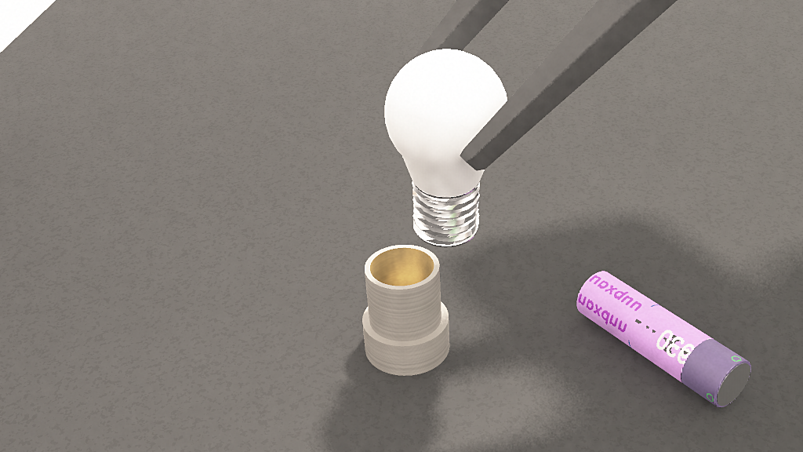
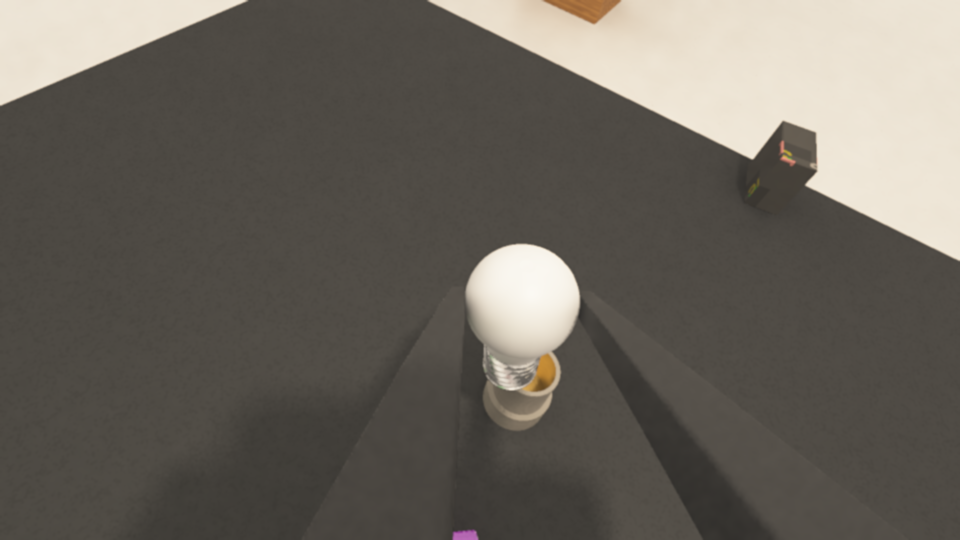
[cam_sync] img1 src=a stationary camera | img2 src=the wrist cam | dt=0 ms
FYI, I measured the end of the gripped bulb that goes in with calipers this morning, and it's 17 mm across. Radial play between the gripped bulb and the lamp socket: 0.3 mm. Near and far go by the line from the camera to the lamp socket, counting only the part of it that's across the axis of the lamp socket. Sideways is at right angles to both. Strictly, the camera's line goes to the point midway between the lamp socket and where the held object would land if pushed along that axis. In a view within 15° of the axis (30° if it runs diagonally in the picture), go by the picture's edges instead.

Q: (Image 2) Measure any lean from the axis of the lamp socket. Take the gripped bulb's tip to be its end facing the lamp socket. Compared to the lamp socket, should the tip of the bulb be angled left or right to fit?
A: Left.

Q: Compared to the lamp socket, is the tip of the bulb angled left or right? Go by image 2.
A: Right.

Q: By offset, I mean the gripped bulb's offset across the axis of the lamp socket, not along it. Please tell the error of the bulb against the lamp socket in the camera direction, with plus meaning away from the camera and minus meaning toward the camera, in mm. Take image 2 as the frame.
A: -12 mm

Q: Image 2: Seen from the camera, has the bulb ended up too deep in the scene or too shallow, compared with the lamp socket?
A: Too shallow

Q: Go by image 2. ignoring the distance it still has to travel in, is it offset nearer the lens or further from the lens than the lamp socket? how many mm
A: nearer the lens, 12 mm

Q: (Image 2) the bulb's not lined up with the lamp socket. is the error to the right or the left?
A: to the left

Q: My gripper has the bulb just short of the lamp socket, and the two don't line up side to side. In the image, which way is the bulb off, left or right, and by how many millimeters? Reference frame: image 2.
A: Left, 6 mm

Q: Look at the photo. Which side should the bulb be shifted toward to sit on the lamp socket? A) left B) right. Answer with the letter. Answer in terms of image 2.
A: B
